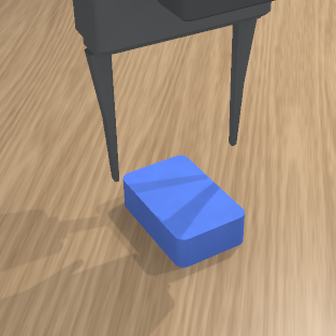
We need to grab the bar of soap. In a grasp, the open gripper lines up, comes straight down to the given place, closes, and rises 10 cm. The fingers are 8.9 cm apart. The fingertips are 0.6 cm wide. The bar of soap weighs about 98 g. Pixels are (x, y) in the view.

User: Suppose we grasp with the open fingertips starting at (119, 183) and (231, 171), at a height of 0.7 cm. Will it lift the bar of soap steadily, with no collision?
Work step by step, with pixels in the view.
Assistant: Way in: clear.
The fingers overlap it by 1.9 cm from their tips.
They meet a corner or a slope.
That's too steep for friction to hold.
Answer: No.
